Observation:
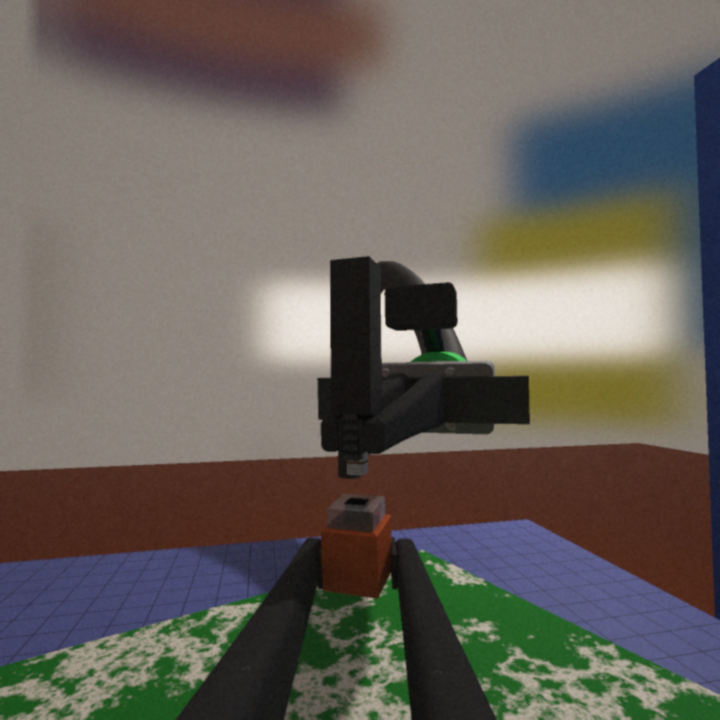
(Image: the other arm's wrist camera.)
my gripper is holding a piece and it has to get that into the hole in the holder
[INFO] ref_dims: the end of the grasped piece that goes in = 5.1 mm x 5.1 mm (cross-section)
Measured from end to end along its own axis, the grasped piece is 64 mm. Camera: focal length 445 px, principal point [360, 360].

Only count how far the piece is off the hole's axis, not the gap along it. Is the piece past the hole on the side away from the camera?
Yes

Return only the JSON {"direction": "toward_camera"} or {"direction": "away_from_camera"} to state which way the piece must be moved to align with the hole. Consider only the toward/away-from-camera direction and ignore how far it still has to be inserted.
{"direction": "toward_camera"}

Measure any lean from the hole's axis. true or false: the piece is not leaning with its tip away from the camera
true

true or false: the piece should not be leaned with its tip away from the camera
false
